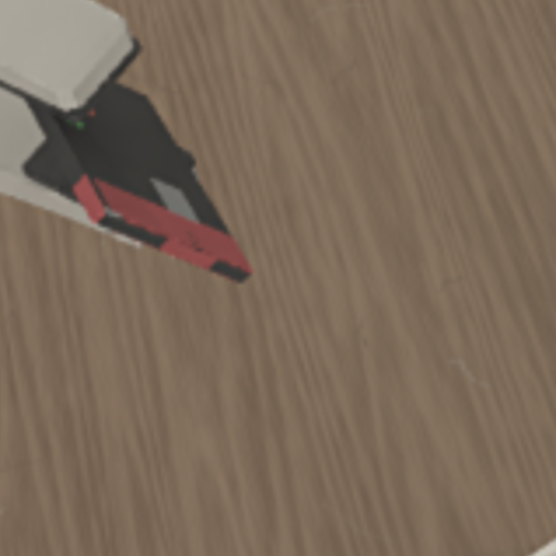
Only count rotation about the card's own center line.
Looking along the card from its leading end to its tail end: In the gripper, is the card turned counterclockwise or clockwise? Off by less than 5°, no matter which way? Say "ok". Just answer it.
Counterclockwise
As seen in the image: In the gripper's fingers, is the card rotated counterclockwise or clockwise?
Counterclockwise
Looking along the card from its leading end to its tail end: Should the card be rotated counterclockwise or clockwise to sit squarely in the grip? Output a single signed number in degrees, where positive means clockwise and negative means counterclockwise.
27.5
